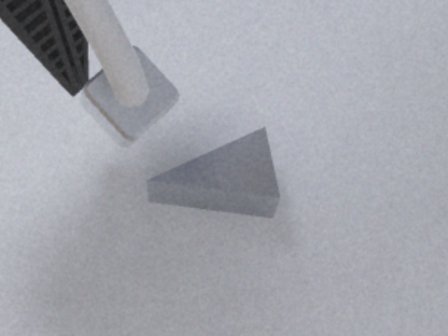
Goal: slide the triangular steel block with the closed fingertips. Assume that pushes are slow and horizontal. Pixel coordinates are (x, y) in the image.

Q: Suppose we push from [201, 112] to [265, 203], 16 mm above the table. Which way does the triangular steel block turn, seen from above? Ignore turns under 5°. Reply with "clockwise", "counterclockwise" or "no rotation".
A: clockwise
